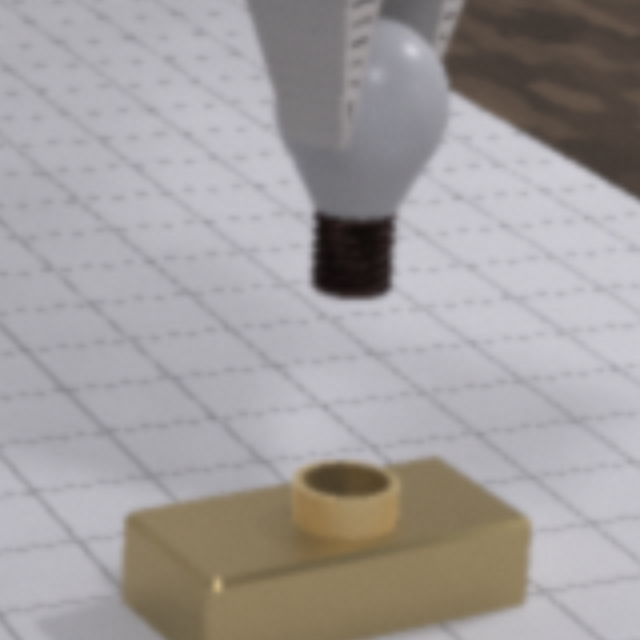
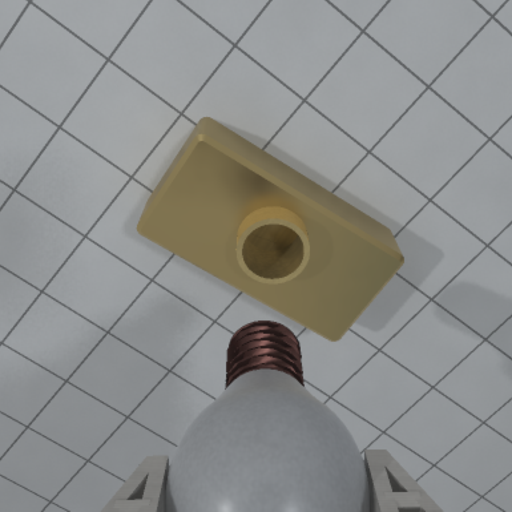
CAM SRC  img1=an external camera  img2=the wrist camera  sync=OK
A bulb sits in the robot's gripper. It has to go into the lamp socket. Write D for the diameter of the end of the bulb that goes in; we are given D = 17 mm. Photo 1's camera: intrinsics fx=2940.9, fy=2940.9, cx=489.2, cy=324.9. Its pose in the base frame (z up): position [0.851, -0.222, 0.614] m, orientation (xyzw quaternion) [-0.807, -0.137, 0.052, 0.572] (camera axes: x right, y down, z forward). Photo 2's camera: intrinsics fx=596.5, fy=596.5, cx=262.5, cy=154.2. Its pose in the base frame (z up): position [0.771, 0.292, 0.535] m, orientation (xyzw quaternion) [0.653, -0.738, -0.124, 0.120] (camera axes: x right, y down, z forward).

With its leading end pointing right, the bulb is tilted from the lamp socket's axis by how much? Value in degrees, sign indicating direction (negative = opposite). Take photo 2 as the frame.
0
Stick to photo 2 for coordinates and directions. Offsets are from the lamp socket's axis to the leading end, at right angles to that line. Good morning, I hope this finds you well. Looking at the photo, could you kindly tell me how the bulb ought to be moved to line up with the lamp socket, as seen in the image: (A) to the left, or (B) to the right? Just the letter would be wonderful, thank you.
B
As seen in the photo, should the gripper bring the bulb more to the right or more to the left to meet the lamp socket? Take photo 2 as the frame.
It should bring it more to the right.
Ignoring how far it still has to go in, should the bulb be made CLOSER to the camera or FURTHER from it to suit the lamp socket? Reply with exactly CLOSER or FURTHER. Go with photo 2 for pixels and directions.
CLOSER
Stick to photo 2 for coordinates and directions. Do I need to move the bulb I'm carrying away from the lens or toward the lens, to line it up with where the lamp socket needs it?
I need to move it toward the lens.
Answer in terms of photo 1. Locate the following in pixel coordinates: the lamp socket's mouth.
(346,480)
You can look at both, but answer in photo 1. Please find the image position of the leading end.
(350,287)
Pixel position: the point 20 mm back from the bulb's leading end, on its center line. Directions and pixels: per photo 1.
(356,190)
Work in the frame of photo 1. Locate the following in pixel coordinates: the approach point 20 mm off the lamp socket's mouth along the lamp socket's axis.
(352,387)
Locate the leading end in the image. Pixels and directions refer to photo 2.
(263,349)
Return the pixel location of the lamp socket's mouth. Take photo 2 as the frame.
(273,251)
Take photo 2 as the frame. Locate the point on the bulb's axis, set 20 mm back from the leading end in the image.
(265,414)
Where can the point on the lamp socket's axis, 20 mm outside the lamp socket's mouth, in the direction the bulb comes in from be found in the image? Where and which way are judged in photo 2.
(275,290)
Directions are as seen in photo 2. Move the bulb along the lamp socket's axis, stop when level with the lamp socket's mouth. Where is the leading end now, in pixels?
(261,261)
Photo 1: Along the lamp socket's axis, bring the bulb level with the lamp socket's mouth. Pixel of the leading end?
(339,471)
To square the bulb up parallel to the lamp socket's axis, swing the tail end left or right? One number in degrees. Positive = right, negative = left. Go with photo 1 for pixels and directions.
0
